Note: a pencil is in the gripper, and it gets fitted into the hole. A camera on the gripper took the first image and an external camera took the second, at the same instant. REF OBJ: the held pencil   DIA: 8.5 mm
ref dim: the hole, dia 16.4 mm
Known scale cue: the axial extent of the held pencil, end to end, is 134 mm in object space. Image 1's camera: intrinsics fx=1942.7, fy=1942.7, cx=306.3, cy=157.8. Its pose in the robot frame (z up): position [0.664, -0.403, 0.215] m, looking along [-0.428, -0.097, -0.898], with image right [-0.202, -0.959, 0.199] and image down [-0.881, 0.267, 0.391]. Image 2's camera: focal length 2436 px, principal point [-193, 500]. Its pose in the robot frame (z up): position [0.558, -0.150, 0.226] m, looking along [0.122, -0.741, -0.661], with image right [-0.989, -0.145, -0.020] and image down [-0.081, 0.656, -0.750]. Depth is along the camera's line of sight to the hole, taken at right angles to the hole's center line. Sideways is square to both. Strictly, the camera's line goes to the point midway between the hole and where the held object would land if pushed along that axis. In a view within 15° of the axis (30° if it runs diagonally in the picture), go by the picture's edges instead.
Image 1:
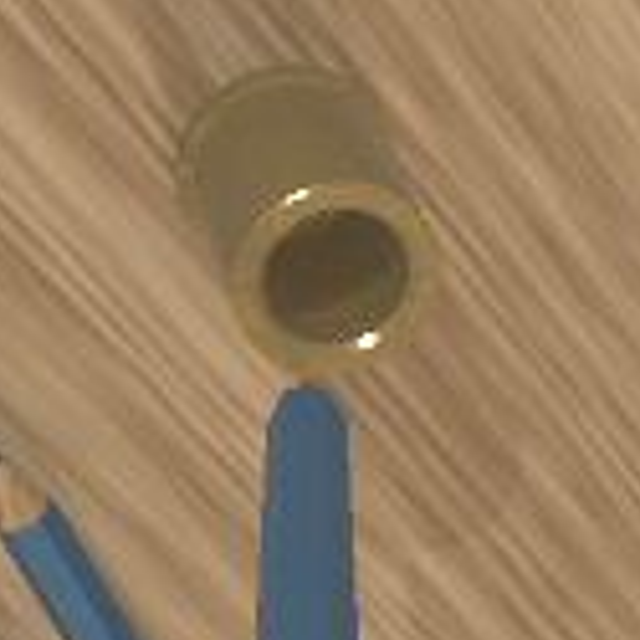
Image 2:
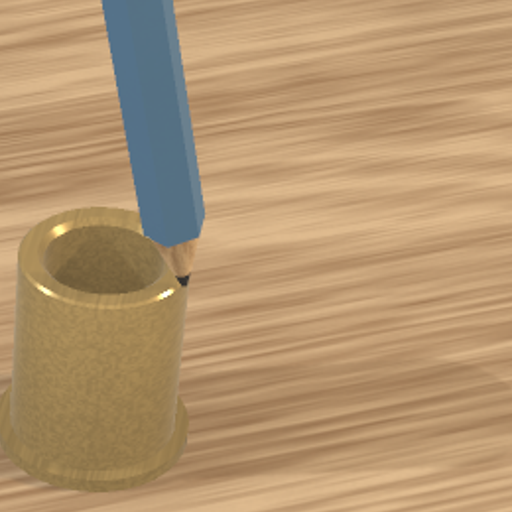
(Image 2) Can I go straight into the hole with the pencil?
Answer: No. Tilt the pencil's tail end 11° right and 10° away from the camera, pivoting on its leading end. Move the pencil 11 mm left and 6 mm away from the camera. Then push it straight in.
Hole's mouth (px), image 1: [338, 282]
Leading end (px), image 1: [306, 381]
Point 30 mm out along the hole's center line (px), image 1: [406, 423]
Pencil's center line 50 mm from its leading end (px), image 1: [306, 595]
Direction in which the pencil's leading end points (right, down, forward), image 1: [0.00, -0.25, 0.97]
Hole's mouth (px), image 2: [104, 254]
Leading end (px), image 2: [184, 284]
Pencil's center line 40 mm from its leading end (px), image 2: [146, 53]
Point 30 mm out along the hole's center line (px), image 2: [118, 63]
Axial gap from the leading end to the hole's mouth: 0 mm
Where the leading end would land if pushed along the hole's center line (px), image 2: [184, 286]
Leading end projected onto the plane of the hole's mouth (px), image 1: [306, 380]

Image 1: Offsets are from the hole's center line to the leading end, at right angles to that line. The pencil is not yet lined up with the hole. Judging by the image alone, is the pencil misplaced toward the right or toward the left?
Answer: Toward the left

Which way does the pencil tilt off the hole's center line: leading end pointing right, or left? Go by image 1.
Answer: Right

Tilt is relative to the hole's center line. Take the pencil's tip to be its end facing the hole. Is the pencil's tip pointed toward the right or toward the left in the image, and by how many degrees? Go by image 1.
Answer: Toward the right, 7°

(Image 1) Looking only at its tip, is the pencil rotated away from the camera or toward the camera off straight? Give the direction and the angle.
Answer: Away from the camera, 12°
